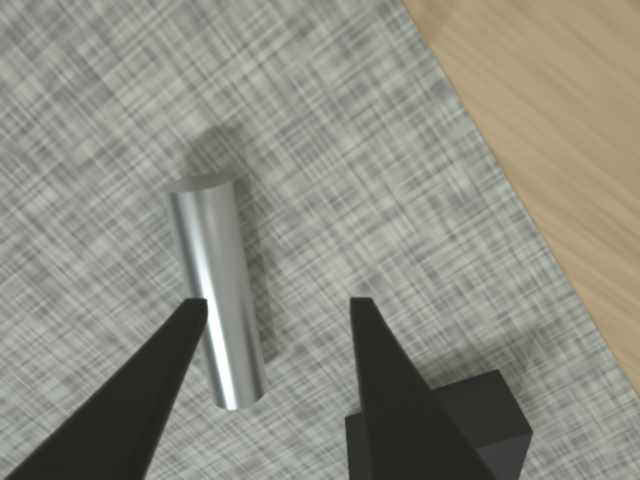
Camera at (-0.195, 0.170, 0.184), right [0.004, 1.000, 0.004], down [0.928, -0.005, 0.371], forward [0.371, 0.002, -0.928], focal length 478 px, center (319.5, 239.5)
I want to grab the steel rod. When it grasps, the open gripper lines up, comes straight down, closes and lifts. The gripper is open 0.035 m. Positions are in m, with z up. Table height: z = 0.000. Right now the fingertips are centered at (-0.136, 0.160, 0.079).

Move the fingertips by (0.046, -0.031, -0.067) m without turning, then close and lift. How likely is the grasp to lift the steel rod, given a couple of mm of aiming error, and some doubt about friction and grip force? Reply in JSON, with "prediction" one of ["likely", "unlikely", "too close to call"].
{"prediction": "likely"}

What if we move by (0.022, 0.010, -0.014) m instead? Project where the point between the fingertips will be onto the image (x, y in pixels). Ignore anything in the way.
(319, 347)

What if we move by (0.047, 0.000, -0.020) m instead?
(289, 400)
